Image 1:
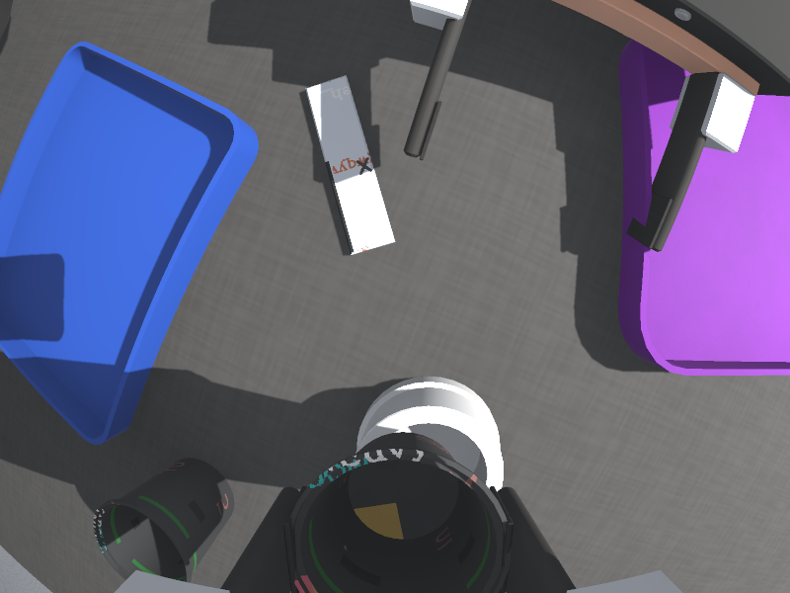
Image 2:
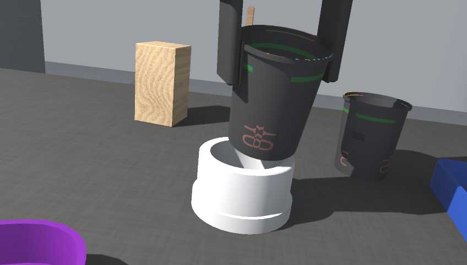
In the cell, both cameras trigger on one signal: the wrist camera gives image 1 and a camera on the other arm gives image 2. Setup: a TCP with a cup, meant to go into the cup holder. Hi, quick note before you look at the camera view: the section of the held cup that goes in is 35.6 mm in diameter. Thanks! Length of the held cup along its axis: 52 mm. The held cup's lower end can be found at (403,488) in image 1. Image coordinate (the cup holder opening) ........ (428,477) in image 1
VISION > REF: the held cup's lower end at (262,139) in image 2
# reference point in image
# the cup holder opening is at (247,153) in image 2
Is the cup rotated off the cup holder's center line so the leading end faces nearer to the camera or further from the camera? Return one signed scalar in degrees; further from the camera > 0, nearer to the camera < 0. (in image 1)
14

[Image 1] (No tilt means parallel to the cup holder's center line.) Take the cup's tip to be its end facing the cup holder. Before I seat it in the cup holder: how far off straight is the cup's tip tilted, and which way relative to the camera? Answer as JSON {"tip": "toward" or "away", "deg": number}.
{"tip": "away", "deg": 14}
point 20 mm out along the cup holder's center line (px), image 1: (427,509)
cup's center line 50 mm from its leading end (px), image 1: (397,553)
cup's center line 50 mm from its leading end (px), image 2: (283,44)
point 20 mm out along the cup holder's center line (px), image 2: (251,115)
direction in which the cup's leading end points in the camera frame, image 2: [-0.14, 0.83, 0.53]
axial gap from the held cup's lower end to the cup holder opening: 7.4 mm
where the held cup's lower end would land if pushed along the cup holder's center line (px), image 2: (260,152)
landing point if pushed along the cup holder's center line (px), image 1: (404,477)
